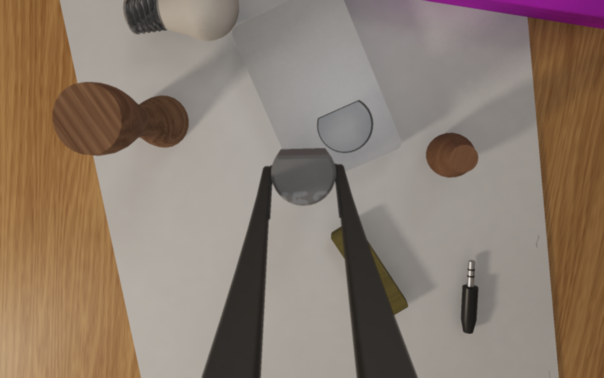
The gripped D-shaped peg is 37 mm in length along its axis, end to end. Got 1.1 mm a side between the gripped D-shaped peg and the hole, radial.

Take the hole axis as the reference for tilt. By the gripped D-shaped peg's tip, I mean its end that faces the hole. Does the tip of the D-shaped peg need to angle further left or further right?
Further right

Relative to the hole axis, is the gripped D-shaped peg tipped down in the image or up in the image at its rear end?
down

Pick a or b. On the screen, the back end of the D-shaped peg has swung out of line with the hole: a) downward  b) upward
a

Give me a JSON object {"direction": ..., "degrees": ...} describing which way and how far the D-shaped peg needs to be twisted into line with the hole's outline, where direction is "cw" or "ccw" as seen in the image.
{"direction": "ccw", "degrees": 22}

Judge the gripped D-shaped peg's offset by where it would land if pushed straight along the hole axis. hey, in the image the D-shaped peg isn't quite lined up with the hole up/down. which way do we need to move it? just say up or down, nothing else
up

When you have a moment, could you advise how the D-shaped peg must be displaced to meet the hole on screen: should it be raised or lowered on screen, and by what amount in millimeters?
Raised, 17.3 mm

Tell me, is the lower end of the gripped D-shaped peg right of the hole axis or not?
no
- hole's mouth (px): [344, 124]
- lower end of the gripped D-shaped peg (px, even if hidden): [303, 163]
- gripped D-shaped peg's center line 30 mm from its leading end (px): [303, 171]
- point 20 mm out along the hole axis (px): [345, 124]

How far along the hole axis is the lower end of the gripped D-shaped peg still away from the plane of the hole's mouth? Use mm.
Can't tell exactly from nearly end-on: roughly 3 to 26 mm. A look from the side would help.
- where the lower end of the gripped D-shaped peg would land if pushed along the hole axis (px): [305, 161]
